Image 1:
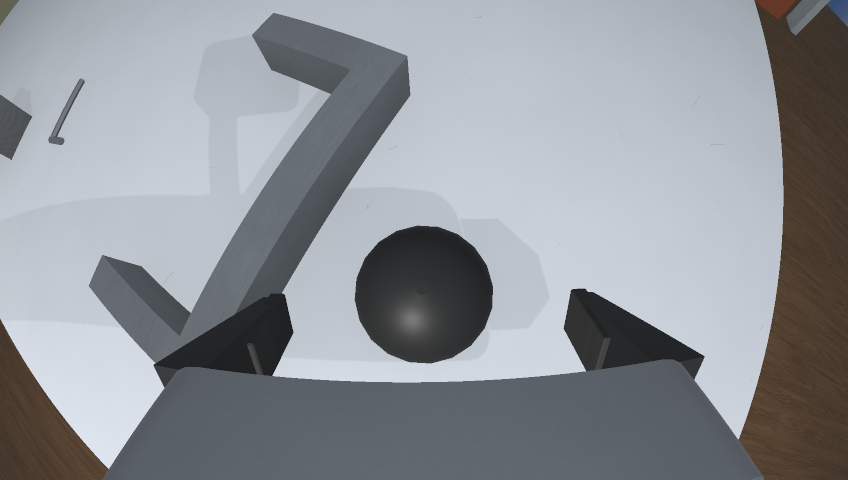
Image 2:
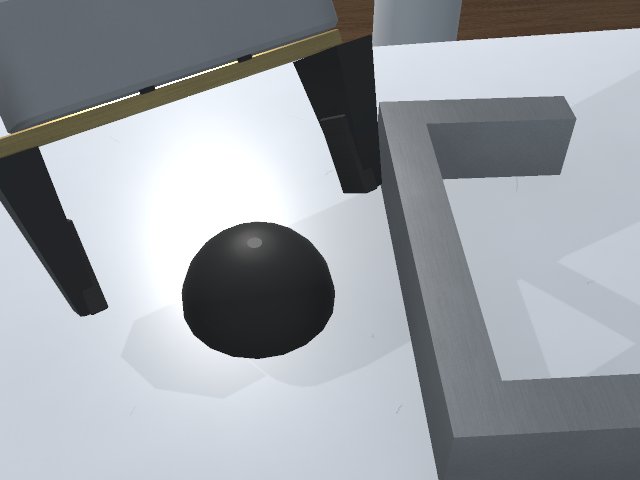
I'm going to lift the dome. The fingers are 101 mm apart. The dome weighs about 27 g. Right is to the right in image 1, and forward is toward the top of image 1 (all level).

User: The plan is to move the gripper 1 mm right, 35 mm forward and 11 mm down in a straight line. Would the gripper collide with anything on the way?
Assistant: Yes.
